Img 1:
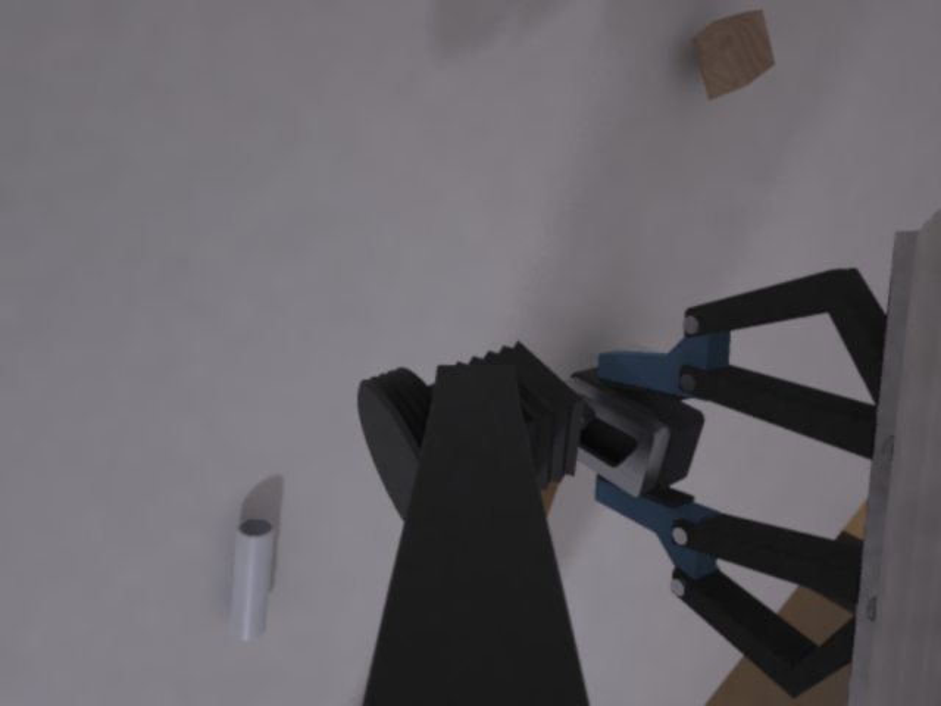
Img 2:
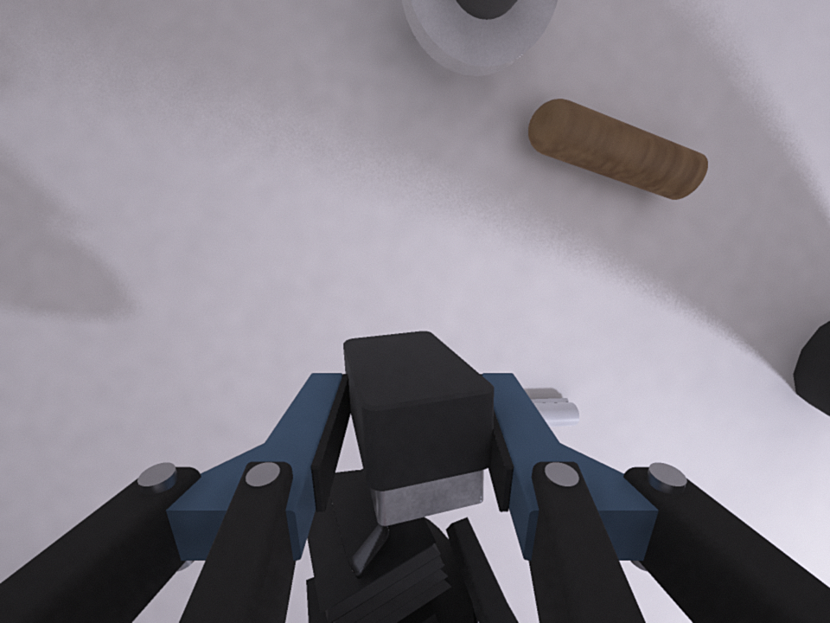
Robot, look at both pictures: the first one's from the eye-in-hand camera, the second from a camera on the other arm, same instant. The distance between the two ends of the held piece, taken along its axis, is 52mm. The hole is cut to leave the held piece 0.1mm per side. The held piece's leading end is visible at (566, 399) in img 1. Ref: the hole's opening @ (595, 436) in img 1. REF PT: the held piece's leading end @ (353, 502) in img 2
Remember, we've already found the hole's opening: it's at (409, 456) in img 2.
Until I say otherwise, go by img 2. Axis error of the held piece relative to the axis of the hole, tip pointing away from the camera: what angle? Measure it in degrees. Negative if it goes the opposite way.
-13

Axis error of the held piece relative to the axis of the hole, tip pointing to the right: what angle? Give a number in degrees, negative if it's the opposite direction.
-13

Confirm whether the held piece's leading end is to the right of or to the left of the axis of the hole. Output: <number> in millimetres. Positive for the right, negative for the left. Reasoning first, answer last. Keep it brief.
Tip at (353, 502), hole at (409, 456)
Gap along the axis ≈ 12.4 mm
Pushed straight in, it lands at (349, 457)
Its miss has a component of 59.4 px to the left
Scale that way ≈ 4.34 px/mm
Offset = 59.4 / 4.34 = 13.7 mm
Answer: -13.7

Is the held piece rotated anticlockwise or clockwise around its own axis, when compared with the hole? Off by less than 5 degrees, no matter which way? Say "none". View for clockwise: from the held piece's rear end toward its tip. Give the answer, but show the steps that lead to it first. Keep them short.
Across its tip, its midline runs from (334, 512) to (371, 492)
Matched to the hole, that would run from (334, 510) to (372, 494)
So it's rolled about 7° clockwise
Answer: Clockwise

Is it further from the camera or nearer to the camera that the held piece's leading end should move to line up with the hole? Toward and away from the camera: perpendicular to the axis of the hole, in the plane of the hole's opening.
Nearer

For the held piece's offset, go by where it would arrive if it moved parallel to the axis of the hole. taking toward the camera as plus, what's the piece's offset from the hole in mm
-2.1 mm
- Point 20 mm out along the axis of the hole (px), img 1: (549, 453)
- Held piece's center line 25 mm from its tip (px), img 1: (489, 430)
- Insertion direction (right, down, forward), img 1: [0.75, -0.15, 0.65]
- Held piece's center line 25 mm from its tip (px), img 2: (381, 559)
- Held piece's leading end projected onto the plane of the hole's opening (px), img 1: (594, 390)

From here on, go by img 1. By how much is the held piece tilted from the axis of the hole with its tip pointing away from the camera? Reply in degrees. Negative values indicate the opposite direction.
-18

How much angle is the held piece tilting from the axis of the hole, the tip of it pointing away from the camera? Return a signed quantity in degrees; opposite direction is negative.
-18
